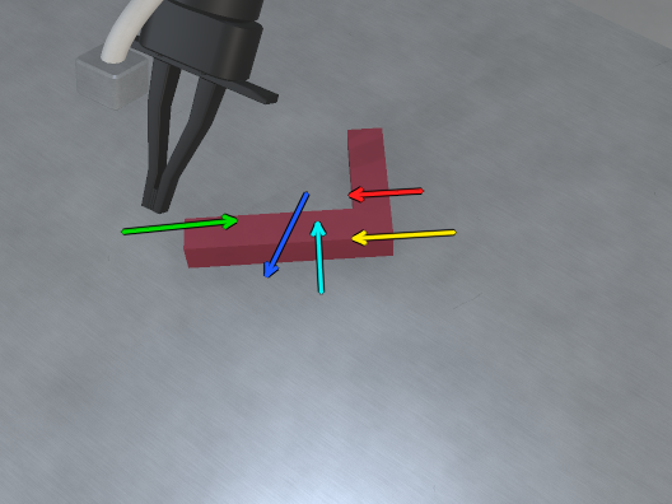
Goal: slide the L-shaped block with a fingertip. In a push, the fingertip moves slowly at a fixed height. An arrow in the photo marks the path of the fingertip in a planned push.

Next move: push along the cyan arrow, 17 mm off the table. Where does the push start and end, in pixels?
From (321, 291) to (317, 223)

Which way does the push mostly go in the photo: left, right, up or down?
up

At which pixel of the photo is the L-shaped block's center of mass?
(316, 216)

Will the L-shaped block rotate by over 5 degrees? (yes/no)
no
